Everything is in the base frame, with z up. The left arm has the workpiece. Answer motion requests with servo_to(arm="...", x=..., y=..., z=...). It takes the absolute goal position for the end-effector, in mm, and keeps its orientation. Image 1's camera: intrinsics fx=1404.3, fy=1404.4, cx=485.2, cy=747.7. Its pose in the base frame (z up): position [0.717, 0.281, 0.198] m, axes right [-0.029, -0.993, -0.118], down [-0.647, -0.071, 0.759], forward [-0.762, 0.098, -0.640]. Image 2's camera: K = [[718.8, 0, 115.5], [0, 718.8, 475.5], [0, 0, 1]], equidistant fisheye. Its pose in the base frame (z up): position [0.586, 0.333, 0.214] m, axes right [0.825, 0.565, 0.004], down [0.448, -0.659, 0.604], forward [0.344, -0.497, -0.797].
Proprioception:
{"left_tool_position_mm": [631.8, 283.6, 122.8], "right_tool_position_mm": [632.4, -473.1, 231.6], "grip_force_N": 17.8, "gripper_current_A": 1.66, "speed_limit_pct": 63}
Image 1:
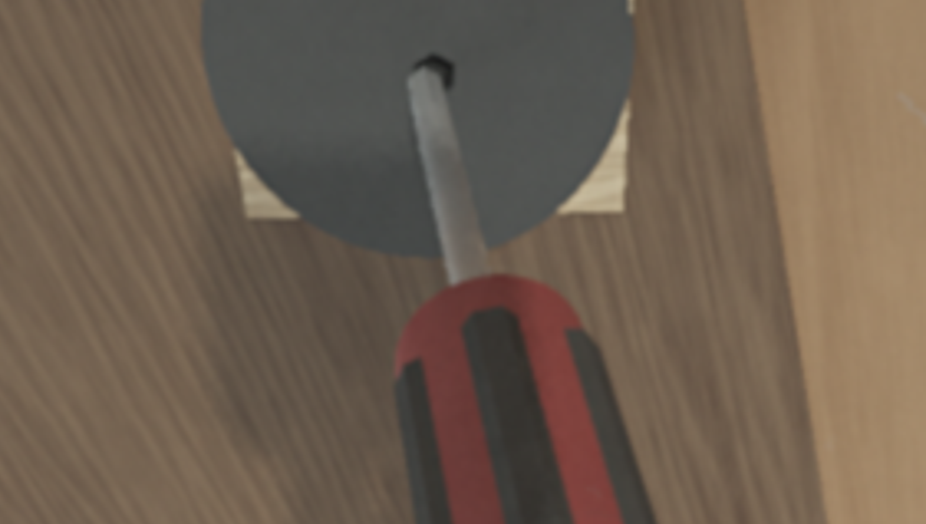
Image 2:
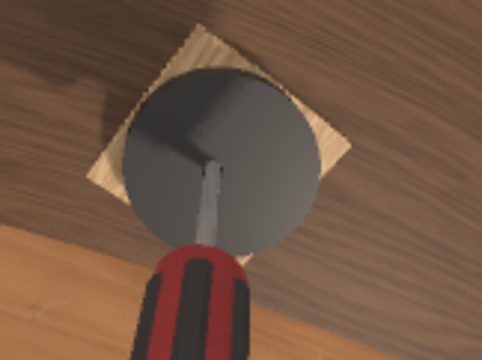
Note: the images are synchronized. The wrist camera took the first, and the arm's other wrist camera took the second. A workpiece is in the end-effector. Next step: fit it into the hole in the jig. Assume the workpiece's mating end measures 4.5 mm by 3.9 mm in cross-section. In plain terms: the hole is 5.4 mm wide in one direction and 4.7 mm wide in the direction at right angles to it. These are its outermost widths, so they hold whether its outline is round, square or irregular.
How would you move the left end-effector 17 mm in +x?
servo_to(arm="left", x=648.8, y=283.6, z=122.8)
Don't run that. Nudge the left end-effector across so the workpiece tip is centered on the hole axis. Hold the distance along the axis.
servo_to(arm="left", x=632.6, y=282.2, z=122.7)
